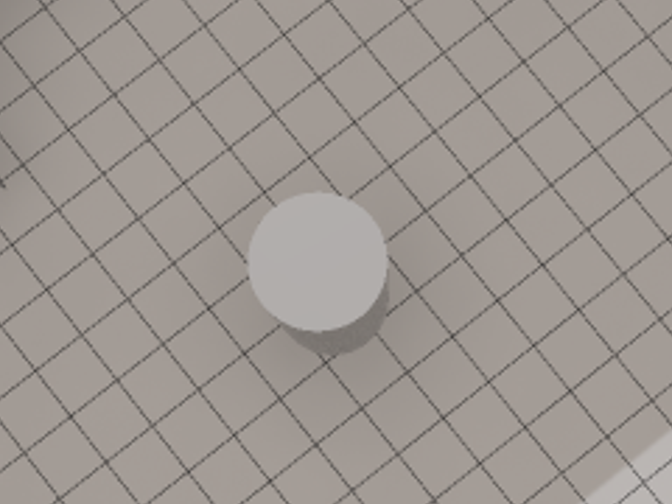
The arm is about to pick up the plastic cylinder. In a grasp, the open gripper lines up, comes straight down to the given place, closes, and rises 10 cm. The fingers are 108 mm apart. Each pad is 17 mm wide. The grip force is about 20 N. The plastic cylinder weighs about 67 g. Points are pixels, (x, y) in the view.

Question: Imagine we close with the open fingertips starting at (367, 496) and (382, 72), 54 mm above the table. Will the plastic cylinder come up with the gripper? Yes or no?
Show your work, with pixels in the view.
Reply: Way in: clear.
The fingers overlap it by 38 mm from their tips.
Width at the pads: 31 mm
Once gripped, the pads press on it head-on.
Weight: about 67 g
Center of mass: (325, 282), 12 mm horizontally from the middle of where it's gripped
The pads can hold that.
Answer: Yes
